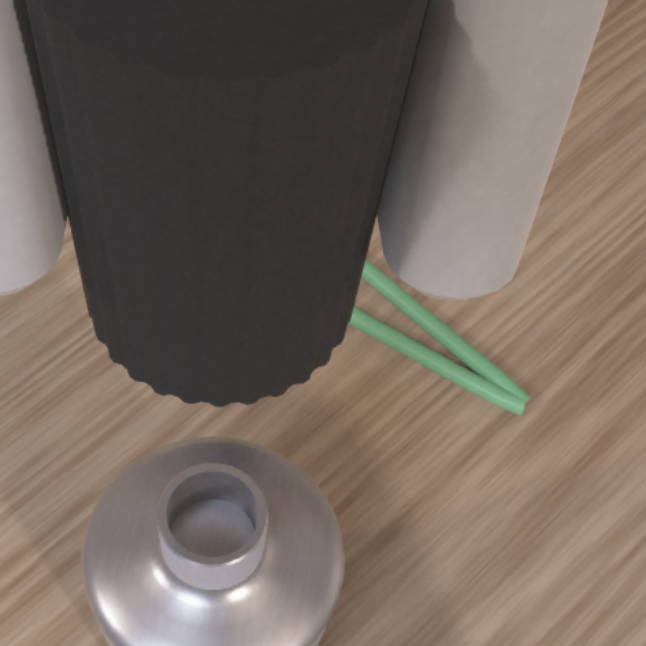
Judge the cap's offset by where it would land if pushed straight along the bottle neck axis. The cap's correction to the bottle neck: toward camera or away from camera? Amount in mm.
Away from camera, 3.8 mm.
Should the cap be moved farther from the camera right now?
Yes
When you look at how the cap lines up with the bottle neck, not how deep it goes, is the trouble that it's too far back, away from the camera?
No
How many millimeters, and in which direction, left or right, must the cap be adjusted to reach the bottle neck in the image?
1.0 mm, left
